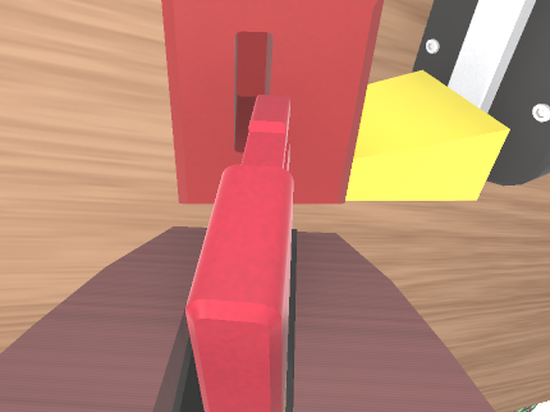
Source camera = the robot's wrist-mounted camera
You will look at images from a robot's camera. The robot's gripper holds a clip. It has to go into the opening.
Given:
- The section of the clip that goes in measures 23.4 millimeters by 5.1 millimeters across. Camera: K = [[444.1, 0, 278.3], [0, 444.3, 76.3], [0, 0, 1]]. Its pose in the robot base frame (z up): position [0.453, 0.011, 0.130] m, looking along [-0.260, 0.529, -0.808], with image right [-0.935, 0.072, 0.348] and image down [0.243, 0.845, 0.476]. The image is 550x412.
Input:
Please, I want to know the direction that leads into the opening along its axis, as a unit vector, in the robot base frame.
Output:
[-0.30, 0.00, -0.95]
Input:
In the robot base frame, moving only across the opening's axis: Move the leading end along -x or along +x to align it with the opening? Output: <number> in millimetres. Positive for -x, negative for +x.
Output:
-2.7
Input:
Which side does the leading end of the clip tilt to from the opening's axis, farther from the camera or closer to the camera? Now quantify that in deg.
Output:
1 deg farther
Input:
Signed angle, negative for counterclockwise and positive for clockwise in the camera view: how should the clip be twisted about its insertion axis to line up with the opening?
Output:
3°
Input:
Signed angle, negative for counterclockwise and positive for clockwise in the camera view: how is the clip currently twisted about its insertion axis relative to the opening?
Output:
-3°
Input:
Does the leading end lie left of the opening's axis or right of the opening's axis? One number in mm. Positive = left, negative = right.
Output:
-3.3
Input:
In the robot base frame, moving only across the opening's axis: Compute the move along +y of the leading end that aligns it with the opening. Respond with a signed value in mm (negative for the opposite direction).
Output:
-6.7
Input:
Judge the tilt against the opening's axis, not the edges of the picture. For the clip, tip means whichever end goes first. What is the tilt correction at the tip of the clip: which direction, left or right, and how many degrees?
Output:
Left, 8°
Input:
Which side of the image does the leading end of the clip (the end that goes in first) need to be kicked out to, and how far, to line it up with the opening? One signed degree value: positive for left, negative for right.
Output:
8°
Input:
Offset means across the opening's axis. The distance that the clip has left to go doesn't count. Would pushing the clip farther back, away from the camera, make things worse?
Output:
Yes
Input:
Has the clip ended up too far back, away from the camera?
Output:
Yes
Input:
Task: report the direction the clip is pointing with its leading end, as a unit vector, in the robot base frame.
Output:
[-0.43, 0.02, -0.90]
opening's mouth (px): (252, 97)
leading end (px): (274, 149)
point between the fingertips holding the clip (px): (257, 272)
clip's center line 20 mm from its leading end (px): (258, 254)
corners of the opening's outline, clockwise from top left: (234, 31), (273, 32), (266, 152), (234, 152)
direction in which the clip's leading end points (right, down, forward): [0.09, -0.52, 0.85]
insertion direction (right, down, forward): [-0.05, -0.53, 0.85]
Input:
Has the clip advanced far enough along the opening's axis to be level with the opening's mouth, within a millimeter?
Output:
no
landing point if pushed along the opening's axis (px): (272, 127)
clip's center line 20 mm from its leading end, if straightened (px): (280, 255)
